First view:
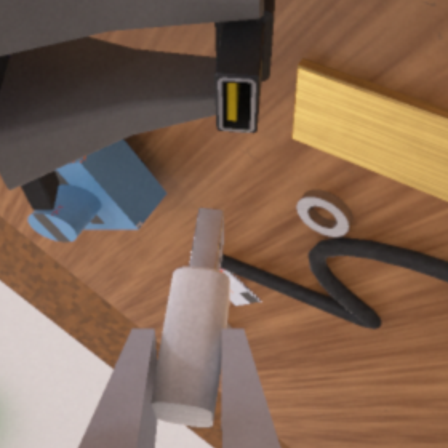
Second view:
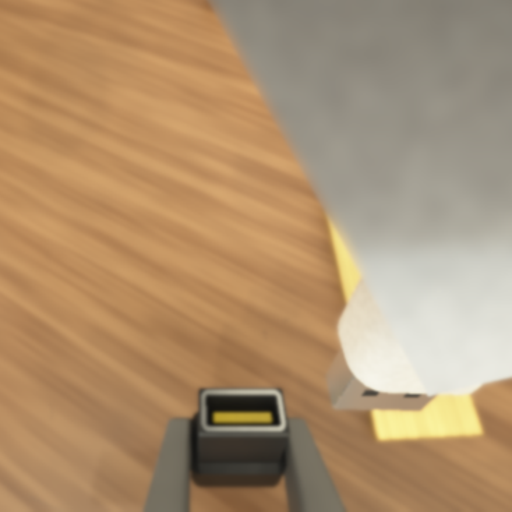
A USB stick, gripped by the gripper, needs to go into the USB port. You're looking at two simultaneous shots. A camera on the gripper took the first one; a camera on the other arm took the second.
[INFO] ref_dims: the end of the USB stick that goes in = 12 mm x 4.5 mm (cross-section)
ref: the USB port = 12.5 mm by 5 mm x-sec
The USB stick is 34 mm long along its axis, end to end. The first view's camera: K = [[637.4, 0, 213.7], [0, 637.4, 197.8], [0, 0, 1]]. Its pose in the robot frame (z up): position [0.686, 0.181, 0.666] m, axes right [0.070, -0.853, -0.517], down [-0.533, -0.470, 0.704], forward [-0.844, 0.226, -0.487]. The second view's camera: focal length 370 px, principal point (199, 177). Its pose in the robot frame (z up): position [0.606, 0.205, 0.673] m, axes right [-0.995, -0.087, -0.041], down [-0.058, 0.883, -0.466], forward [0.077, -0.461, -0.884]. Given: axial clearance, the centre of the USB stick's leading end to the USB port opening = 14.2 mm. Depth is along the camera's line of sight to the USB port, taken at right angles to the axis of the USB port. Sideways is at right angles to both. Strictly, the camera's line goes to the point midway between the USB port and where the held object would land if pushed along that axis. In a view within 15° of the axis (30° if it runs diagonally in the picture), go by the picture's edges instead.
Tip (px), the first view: (212, 224)
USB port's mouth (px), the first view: (236, 106)
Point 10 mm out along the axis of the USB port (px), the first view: (231, 152)
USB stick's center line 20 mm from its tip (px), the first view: (196, 328)
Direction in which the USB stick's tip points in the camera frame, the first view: [0.13, -0.85, 0.51]
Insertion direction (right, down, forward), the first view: [0.11, -0.84, 0.54]
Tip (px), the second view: (371, 393)
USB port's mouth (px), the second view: (242, 409)
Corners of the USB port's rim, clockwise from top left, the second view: (205, 393), (276, 393), (282, 426), (205, 426)
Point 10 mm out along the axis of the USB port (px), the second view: (247, 382)
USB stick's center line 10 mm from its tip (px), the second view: (397, 359)
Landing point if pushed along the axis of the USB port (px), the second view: (346, 431)
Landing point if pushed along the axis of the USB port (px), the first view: (220, 161)
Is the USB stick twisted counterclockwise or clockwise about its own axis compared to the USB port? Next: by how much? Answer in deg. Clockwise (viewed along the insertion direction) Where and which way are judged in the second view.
1° clockwise
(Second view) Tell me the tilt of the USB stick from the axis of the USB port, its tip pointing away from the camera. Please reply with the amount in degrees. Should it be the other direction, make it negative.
0
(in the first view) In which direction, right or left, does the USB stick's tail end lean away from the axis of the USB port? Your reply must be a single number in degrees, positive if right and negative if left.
-1
